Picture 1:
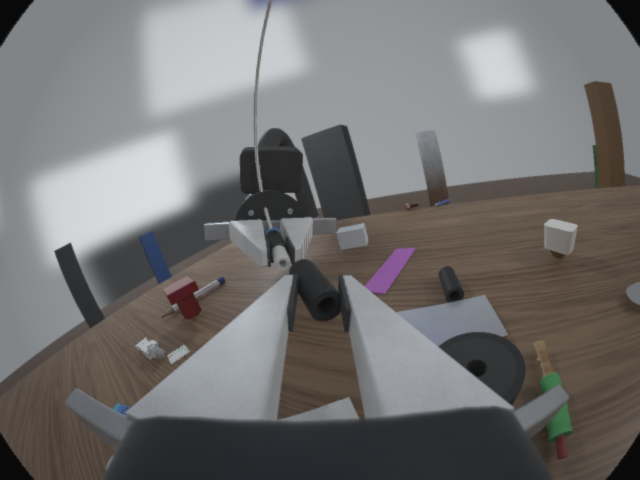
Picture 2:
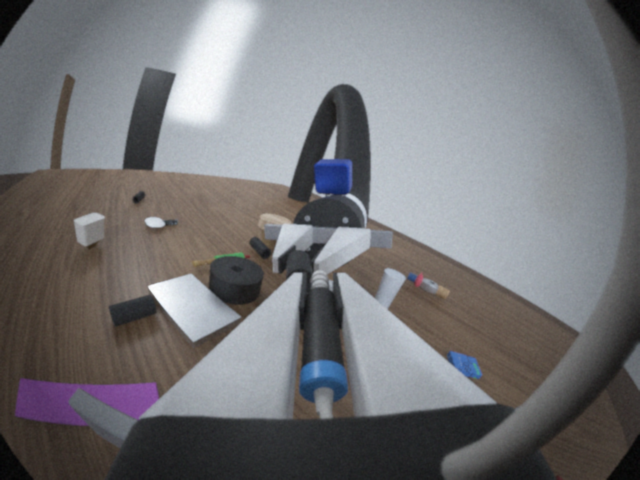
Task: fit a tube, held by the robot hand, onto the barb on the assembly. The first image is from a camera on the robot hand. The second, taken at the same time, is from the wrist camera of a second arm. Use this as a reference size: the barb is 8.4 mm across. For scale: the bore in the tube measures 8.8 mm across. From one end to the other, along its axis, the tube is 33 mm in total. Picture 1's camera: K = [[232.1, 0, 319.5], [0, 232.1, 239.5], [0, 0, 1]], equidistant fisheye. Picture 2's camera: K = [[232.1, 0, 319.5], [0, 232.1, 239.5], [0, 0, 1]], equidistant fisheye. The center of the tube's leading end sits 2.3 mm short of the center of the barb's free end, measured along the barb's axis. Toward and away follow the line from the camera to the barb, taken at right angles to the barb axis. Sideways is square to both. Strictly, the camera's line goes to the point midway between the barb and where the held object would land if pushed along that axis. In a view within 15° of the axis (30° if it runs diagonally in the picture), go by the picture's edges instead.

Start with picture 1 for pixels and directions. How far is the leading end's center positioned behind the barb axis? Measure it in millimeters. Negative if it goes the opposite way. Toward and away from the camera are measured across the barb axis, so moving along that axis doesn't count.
+7.4

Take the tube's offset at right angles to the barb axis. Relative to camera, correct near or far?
Near

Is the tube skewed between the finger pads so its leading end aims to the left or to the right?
Left

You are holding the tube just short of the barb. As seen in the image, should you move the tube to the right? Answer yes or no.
No

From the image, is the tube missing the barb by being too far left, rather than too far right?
No

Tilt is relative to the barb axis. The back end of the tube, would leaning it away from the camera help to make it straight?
No

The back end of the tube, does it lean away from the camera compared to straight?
Yes

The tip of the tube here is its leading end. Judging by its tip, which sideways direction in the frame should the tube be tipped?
Right

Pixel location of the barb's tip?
(282, 263)

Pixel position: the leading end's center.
(302, 271)

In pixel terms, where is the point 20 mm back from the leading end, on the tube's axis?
(315, 290)

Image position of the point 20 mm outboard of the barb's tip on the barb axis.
(288, 279)

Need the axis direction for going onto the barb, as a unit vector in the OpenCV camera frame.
[-0.27, -0.24, 0.93]

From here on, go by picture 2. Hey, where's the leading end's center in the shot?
(300, 282)

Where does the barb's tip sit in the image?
(319, 276)

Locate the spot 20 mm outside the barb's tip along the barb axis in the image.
(319, 260)

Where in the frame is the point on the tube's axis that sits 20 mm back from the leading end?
(299, 268)

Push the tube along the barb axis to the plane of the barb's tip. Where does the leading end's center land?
(299, 284)

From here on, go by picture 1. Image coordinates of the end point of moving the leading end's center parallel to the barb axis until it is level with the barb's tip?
(301, 270)
